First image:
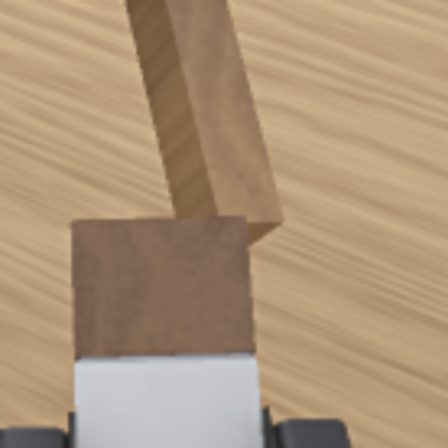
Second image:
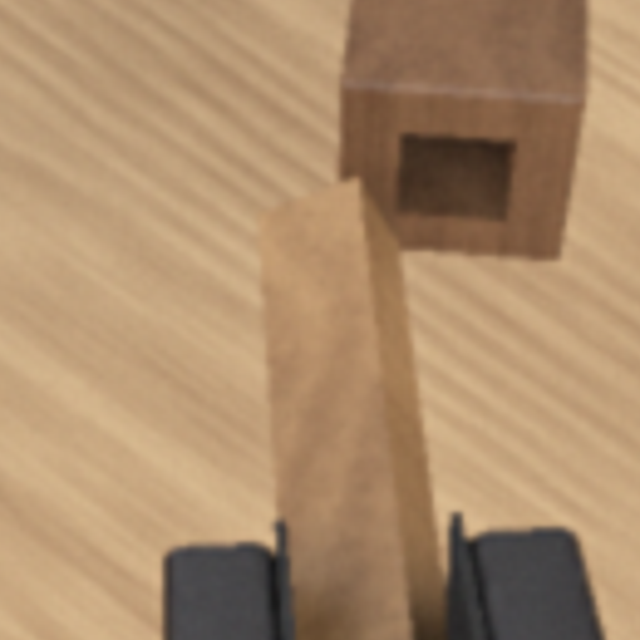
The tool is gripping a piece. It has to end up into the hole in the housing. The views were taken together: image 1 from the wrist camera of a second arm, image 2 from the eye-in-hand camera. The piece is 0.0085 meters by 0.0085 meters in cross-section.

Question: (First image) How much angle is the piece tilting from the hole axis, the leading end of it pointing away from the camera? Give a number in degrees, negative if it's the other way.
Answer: +1

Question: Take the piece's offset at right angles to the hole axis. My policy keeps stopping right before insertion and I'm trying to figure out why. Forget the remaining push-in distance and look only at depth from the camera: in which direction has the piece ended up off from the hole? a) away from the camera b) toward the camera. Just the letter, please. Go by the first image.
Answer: a

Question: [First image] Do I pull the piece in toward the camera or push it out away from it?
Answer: Pull it in toward the camera, 5.4 mm.

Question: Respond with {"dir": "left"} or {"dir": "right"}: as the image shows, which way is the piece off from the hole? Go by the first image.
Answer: {"dir": "right"}

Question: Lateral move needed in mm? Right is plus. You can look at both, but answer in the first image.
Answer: -8.8 mm

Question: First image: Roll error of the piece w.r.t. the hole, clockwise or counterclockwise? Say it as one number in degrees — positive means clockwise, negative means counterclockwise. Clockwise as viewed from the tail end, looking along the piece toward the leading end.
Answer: -24

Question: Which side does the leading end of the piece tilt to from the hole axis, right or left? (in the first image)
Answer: right
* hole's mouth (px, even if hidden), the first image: (153, 245)
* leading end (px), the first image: (233, 237)
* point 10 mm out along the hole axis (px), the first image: (149, 158)
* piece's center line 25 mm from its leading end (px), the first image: (184, 39)
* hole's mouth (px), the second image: (454, 178)
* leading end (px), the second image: (328, 229)
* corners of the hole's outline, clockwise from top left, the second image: (399, 132), (517, 141), (506, 221), (394, 213)
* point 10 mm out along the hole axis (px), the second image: (446, 276)
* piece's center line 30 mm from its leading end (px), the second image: (361, 552)
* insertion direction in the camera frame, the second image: [0.13, -0.78, 0.61]
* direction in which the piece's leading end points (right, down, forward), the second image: [-0.04, -0.78, 0.62]
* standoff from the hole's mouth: 0.21 cm
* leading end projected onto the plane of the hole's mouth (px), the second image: (331, 209)
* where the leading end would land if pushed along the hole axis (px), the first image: (234, 255)

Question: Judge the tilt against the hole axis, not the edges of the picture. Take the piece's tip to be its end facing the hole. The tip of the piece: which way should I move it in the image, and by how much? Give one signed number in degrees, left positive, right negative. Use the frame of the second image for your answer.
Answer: -10°

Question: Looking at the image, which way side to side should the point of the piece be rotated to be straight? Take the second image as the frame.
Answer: Right
